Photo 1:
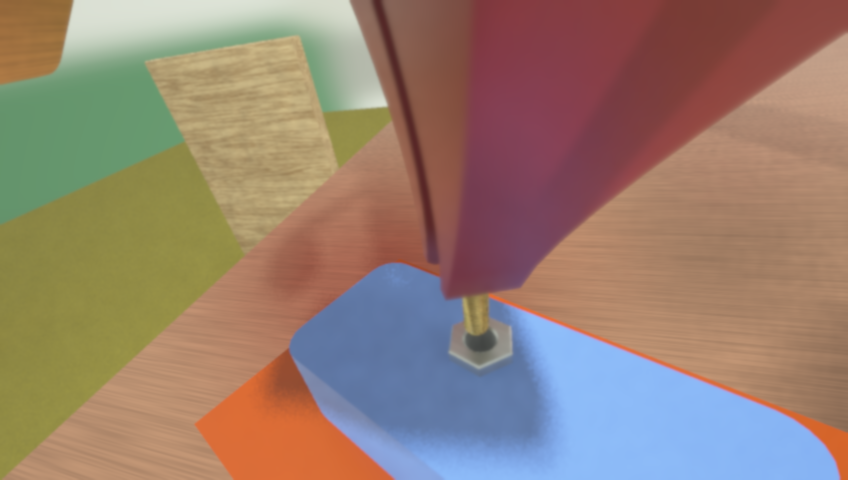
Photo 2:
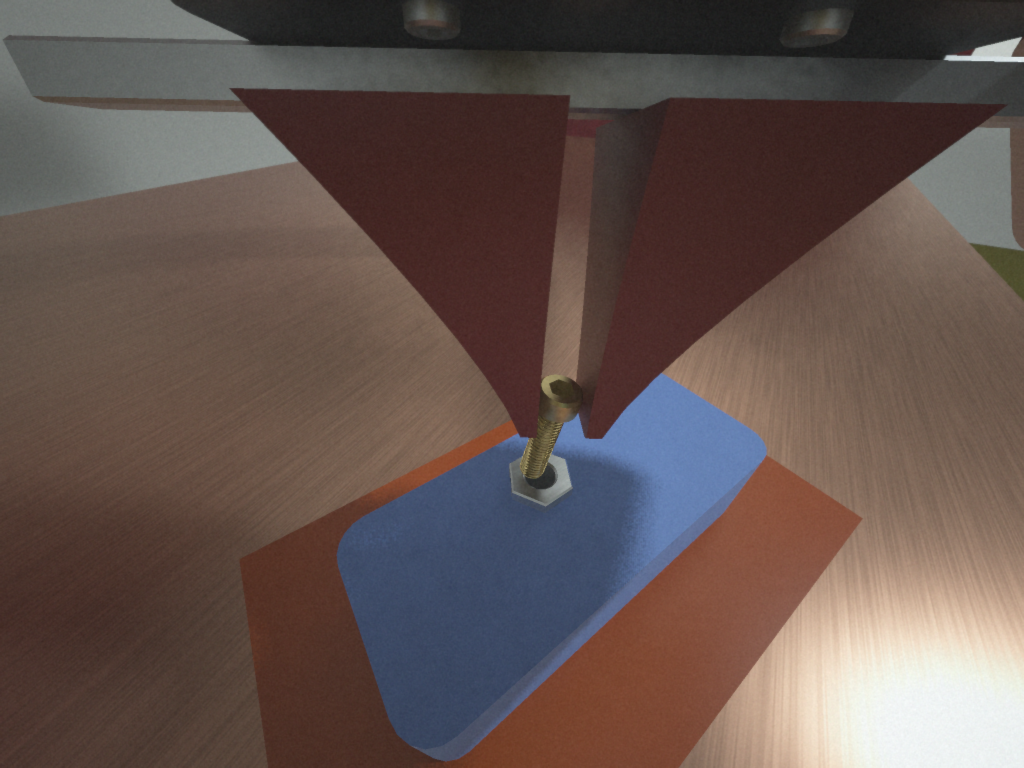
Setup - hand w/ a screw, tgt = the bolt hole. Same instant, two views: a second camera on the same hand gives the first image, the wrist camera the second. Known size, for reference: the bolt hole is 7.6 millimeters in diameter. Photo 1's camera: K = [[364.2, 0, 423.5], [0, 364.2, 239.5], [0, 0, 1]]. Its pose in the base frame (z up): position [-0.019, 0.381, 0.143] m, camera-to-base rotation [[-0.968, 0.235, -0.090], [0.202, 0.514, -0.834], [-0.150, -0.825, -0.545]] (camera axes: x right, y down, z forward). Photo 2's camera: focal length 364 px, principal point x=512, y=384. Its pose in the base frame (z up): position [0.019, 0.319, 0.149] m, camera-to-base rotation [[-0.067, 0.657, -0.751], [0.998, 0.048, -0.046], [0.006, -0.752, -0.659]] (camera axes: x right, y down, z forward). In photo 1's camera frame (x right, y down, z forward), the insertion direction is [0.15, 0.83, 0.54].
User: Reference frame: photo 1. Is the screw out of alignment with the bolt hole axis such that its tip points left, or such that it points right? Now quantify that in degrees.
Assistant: 3° left
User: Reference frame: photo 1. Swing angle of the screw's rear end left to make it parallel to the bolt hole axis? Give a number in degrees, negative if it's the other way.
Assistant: 3
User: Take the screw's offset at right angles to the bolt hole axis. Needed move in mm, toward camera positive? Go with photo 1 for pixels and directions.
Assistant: 2.2 mm
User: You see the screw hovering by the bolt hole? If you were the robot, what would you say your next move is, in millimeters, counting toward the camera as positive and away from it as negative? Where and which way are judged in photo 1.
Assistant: +2.2 mm
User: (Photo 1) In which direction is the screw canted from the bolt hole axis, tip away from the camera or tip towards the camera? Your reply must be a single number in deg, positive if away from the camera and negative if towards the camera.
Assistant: 10
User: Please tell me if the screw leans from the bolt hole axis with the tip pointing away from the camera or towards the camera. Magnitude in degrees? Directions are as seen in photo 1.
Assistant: 10° away
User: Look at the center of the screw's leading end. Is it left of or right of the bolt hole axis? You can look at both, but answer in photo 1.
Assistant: left
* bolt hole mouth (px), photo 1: x=480, y=338
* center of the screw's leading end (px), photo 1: x=476, y=324
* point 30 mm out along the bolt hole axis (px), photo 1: x=470, y=233
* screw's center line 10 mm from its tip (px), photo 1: x=475, y=299
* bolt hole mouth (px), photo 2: x=540, y=474
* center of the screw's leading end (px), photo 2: x=531, y=468
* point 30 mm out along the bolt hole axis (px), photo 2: x=549, y=381
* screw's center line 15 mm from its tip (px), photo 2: x=546, y=428
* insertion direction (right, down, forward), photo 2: [-0.01, 0.75, 0.66]
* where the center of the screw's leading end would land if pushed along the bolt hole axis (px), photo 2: x=531, y=474
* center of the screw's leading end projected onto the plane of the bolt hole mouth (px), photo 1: x=476, y=331
